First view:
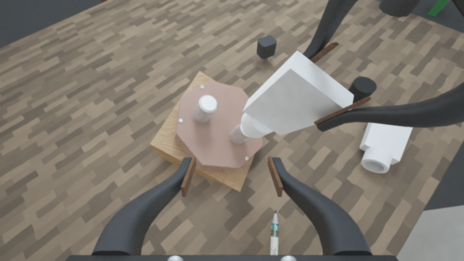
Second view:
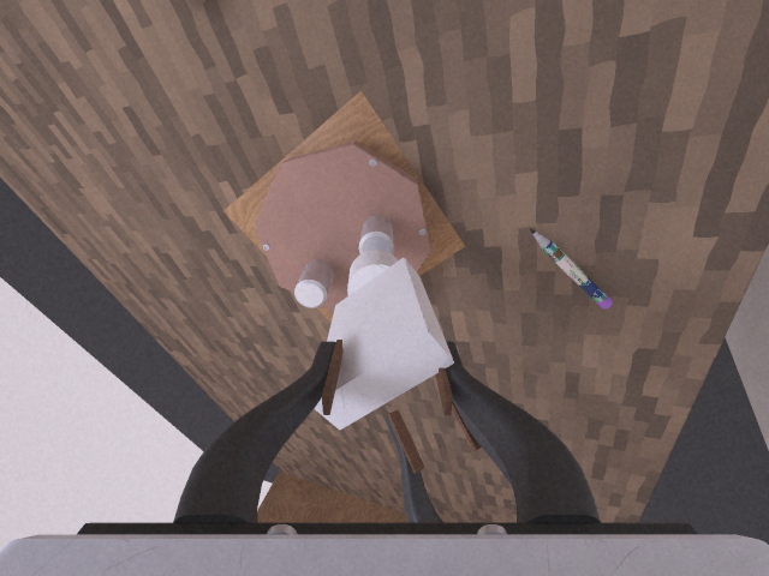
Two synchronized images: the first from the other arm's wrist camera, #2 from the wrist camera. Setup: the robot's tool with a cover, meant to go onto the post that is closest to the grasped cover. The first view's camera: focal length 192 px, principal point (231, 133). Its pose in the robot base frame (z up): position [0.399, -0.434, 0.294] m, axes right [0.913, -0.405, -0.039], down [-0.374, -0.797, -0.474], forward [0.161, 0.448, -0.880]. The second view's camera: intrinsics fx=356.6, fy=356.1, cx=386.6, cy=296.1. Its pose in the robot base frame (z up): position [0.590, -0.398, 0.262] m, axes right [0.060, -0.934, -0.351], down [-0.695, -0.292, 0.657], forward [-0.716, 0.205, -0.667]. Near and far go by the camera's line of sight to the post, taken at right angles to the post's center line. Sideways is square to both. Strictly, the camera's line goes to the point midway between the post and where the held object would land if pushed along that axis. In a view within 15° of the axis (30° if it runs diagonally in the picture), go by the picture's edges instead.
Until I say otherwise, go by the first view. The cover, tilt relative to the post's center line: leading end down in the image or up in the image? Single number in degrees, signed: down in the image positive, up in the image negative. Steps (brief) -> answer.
Leading end at (254, 124)
50 mm back along its center line: (284, 105)
If it were straight, that would be at (283, 103)
The difference has a component of 2.8 px down in the image
At about 1.25 px/mm, that's 2.8 / 1.25 = 2.2 mm
Its rear end leans asin(2.2 / 50) = 3° that way, so its leading end points up in the image
Answer: -3
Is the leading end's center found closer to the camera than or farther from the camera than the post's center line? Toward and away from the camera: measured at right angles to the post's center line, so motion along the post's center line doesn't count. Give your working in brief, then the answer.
The first view: leading end at (254, 124), post at (249, 127)
The second view: leading end at (376, 274), post at (376, 249)
Let g be the gap along the axis, d the offset away from the first view's camera, and s the offset downward in the first view
s ≈ -0.5 mm
In the first view it looks 6.0 mm out along the axis: 0.54 g + 0.84 d = 6.0
In the second view it looks 14.1 mm out along the axis: 0.36 g - 0.91 d - 0.23 s = 14.1
Solving: g = 21.7 mm, d = -6.8 mm
Answer: closer
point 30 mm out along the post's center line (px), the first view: (262, 118)
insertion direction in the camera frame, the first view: [-0.37, 0.28, 0.89]
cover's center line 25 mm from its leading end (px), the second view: (377, 296)
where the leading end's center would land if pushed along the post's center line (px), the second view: (377, 259)
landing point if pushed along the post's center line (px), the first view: (245, 130)
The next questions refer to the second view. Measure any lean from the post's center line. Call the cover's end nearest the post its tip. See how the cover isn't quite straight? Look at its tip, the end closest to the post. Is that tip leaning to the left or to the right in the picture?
Left
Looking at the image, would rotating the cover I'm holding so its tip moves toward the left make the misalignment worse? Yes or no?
Yes
